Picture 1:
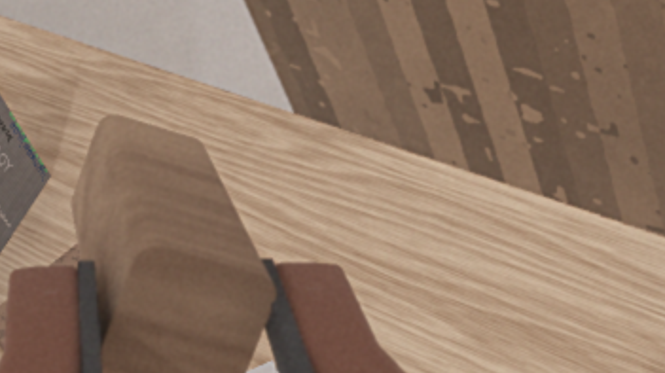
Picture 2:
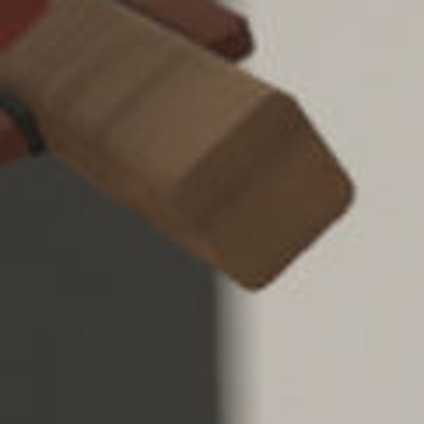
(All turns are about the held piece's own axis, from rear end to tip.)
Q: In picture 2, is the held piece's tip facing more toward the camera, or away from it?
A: toward

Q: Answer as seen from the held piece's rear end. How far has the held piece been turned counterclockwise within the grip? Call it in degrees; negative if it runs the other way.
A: -19
